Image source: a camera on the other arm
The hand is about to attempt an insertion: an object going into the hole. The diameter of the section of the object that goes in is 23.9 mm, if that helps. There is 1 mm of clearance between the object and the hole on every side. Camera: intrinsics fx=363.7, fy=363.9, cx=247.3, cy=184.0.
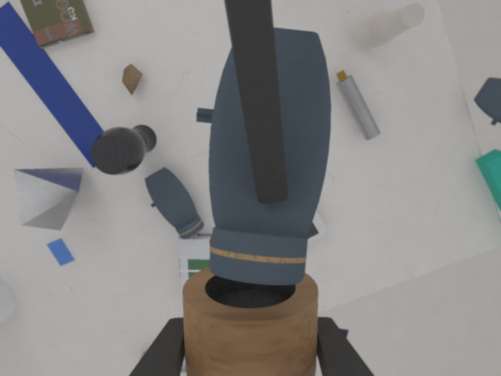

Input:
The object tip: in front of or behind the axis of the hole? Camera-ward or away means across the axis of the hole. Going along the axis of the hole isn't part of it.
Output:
In front

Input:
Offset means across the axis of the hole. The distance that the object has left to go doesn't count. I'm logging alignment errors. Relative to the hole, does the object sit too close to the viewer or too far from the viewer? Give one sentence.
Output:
It sits too close to the viewer.
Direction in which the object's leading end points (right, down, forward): [-0.10, 0.99, -0.07]

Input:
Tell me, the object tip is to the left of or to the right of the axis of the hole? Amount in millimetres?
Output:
Right, 1.6 mm
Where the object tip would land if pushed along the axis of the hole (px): (256, 306)
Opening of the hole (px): (250, 285)
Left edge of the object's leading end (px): (210, 270)
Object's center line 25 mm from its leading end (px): (265, 175)
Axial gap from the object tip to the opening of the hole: 8.5 mm
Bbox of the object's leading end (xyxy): [210, 266, 301, 285]
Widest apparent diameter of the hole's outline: 91 px
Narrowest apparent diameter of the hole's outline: 41 px
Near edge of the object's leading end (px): (257, 284)

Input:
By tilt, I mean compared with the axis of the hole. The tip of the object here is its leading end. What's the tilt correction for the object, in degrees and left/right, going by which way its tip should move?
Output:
6° right
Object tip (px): (256, 274)

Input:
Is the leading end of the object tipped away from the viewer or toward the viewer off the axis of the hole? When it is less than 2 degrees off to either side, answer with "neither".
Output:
Toward
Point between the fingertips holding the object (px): (270, 180)
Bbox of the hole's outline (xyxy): [204, 267, 295, 308]
